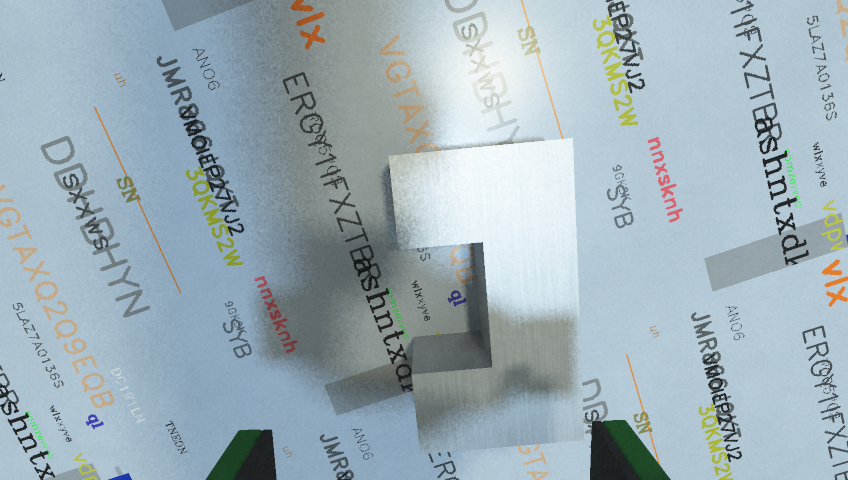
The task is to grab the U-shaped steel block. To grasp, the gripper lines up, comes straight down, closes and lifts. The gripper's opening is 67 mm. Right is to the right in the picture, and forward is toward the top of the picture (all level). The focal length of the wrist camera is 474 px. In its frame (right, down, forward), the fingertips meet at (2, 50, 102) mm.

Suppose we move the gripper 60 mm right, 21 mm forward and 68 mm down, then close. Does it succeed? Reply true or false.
false

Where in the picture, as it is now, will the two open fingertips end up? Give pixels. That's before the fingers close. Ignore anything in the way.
(505, 292) and (697, 287)
